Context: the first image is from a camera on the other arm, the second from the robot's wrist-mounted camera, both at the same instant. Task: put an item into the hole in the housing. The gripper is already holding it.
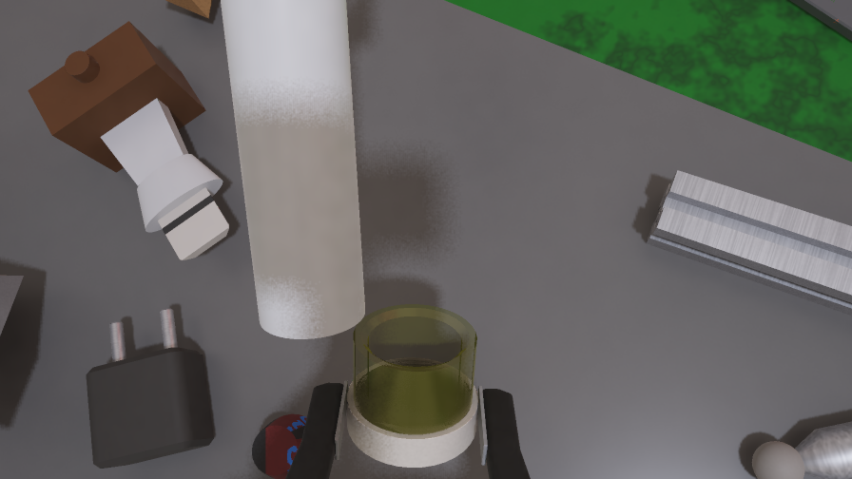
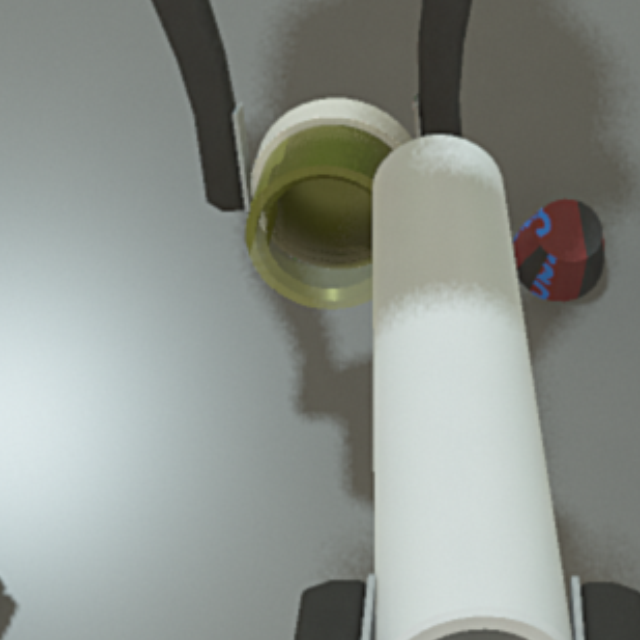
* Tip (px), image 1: (312, 314)
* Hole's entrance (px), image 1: (415, 335)
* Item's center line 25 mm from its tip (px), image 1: (301, 190)
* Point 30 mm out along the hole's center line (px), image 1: (420, 209)
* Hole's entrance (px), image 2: (327, 239)
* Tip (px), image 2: (438, 193)
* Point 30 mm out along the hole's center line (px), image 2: (308, 335)
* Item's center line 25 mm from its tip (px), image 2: (445, 284)
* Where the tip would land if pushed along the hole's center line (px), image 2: (440, 157)
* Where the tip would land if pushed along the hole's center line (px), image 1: (314, 368)

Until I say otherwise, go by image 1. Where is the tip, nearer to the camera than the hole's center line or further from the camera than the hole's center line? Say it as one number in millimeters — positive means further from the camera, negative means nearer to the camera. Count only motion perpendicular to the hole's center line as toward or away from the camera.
-12.3

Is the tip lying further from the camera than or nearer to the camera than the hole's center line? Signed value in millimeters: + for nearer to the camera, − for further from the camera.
12.3

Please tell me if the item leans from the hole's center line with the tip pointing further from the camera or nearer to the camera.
Nearer

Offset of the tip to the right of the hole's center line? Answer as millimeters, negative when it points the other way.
-21.2

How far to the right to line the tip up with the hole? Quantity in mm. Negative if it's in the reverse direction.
21.2
